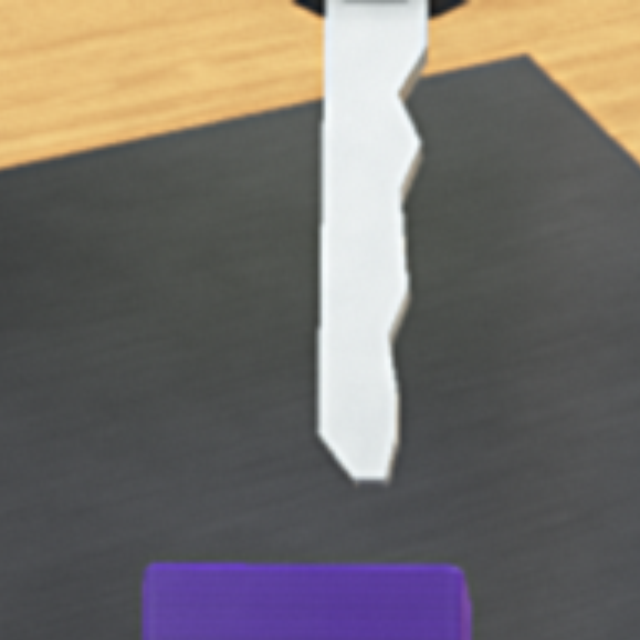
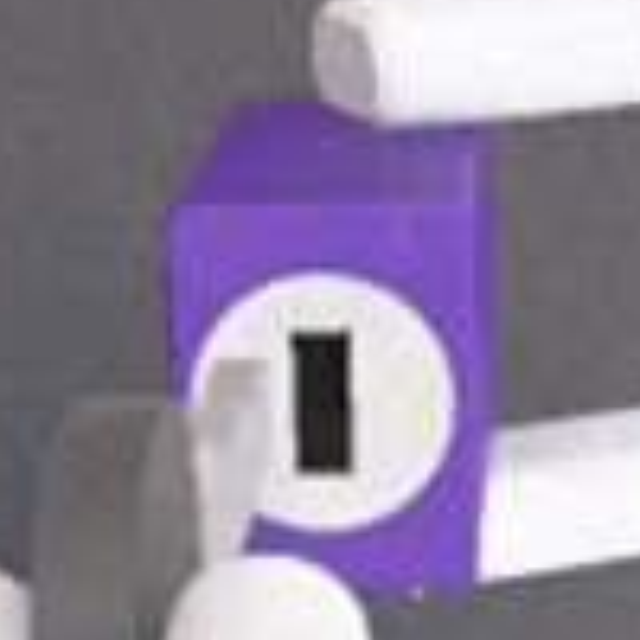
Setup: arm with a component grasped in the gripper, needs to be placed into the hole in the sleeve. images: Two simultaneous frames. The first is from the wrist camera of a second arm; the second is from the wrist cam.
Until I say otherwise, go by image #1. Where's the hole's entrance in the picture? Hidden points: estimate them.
(317, 585)
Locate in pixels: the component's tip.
(371, 482)
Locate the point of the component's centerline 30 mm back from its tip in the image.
(377, 40)
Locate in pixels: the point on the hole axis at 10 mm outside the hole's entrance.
(319, 432)
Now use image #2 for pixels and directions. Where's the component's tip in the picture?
(247, 379)
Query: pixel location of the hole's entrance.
(322, 403)
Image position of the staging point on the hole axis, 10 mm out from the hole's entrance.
(306, 458)
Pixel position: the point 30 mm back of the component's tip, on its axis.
(167, 576)
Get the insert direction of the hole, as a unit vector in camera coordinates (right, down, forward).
[0.03, -0.28, 0.96]
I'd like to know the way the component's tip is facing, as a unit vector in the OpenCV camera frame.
[0.03, -0.28, 0.96]
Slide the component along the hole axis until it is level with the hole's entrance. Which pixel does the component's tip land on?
(262, 342)
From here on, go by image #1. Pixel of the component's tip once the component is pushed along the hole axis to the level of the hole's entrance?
(369, 593)
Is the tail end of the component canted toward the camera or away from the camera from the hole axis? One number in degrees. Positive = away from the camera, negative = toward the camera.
0
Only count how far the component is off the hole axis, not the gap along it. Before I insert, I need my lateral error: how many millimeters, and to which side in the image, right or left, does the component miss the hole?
3.4 mm, right
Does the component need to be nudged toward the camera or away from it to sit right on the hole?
Toward it
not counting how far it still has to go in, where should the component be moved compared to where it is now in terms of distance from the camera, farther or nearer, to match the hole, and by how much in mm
nearer, 2.5 mm
